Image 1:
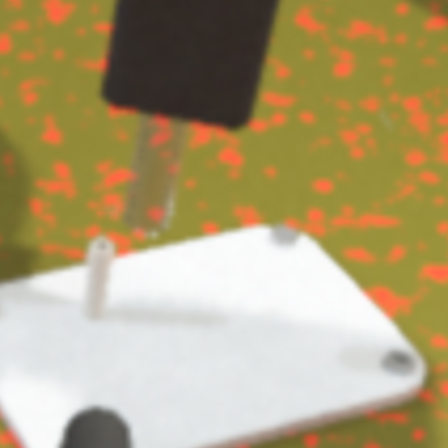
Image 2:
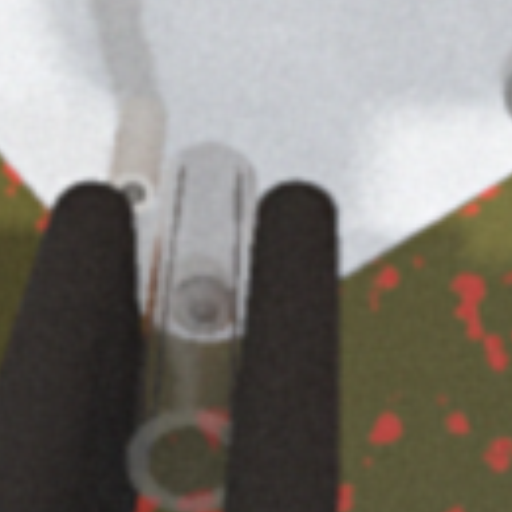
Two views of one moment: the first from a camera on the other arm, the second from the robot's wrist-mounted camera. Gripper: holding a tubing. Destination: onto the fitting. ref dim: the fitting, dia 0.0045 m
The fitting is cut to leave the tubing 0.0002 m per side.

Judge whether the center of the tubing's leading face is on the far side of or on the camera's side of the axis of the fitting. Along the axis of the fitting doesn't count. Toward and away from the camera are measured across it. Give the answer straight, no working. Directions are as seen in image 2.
Camera's side

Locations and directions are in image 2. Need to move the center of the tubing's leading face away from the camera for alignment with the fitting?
Yes
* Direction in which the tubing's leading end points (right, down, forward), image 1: [-0.10, 0.74, 0.66]
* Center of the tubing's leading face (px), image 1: (145, 221)
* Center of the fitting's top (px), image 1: (102, 245)
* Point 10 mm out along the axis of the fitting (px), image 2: (123, 255)
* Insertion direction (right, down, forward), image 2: [-0.04, -0.45, 0.89]

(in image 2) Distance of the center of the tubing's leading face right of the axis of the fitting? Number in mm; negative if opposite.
+5.8

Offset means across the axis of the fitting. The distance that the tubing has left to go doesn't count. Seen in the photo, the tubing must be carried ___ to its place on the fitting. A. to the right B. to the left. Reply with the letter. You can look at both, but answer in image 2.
B
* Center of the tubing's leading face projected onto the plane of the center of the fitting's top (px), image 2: (213, 120)
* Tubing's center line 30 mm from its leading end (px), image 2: (193, 402)

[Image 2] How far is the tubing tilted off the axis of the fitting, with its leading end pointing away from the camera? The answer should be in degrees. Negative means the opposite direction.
+2

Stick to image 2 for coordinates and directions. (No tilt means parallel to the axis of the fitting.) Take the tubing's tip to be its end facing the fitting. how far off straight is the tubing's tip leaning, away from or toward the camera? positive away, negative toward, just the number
+2°
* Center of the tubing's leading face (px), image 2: (209, 183)
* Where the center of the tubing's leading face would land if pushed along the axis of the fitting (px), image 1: (136, 277)
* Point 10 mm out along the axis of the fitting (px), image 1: (109, 194)

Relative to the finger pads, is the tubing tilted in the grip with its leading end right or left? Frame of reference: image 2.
Left
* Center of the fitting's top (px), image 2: (132, 193)

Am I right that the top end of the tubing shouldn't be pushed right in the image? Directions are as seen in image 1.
Yes
